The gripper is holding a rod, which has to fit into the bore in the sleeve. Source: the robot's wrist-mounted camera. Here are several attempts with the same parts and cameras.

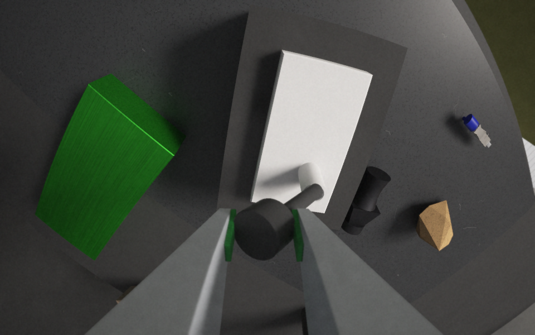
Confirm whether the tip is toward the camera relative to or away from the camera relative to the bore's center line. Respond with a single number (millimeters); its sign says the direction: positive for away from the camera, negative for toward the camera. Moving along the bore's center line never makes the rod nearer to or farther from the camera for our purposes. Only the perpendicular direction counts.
-3.9
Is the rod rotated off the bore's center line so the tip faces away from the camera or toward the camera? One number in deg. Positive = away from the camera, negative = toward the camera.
23
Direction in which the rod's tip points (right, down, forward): [0.53, -0.22, 0.82]

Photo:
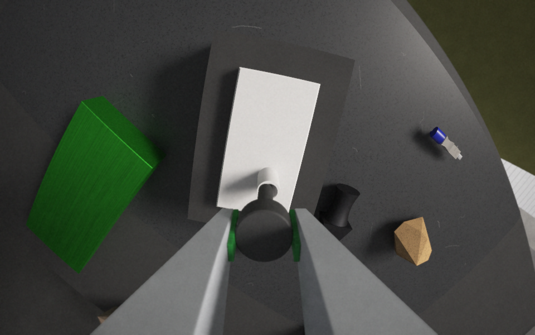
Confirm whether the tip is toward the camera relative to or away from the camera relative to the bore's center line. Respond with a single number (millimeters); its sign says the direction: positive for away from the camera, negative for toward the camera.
-5.8
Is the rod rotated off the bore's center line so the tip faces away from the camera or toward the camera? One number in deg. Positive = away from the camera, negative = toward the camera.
7
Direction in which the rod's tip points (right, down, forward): [0.00, -0.21, 0.98]

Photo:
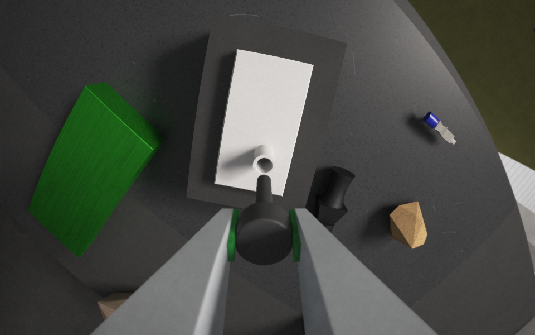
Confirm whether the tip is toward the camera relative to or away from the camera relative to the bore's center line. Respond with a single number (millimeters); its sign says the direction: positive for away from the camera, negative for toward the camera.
0.0
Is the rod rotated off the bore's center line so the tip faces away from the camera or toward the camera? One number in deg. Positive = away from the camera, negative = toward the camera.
0
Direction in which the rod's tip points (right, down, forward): [-0.01, -0.35, 0.94]

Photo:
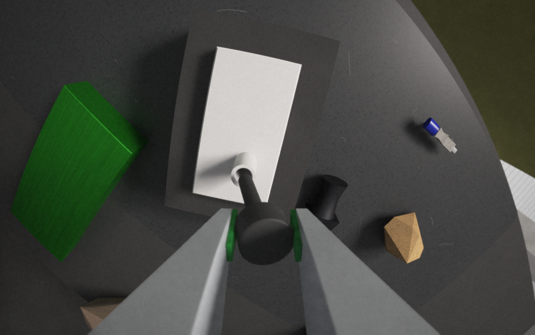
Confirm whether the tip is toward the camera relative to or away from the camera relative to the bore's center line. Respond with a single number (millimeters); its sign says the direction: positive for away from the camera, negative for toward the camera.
-0.3
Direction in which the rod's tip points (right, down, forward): [-0.20, -0.35, 0.91]

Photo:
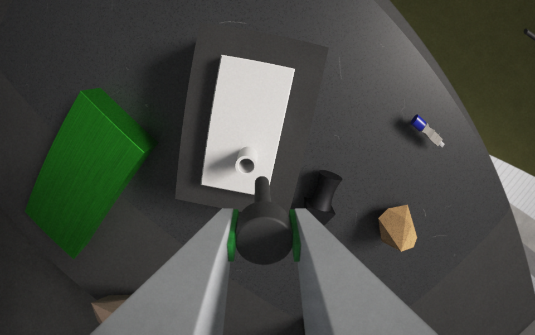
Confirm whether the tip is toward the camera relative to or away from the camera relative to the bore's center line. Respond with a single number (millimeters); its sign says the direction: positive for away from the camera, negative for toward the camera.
-1.5
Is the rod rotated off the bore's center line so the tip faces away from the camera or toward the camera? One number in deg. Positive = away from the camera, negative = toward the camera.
0
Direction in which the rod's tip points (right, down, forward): [-0.03, -0.32, 0.95]

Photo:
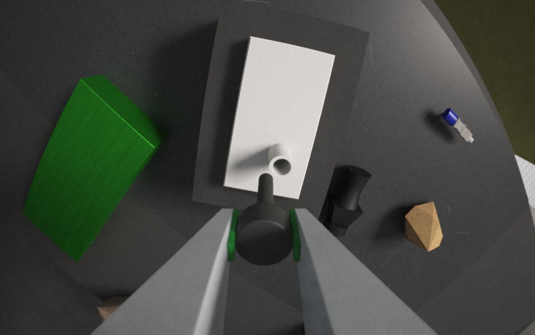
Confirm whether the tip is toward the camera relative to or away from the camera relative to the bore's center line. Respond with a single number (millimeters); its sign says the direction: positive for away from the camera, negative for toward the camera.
3.7
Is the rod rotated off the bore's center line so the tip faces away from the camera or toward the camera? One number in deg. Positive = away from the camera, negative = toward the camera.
0
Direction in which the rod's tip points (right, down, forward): [0.01, -0.37, 0.93]
